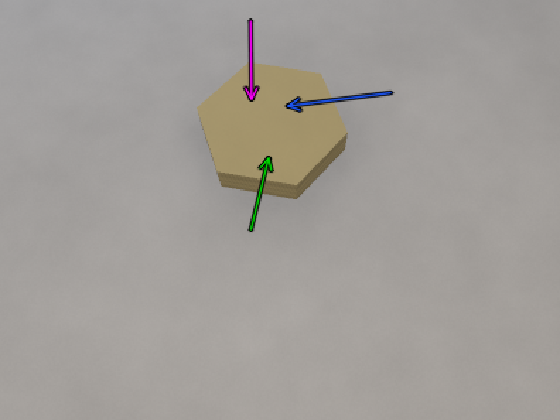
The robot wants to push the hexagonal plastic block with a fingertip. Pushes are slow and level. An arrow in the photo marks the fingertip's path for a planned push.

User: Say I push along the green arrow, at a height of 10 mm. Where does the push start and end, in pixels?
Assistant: From (250, 229) to (268, 158)

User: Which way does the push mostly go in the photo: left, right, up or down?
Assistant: up

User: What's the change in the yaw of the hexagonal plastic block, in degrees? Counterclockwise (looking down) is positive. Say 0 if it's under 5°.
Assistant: 0
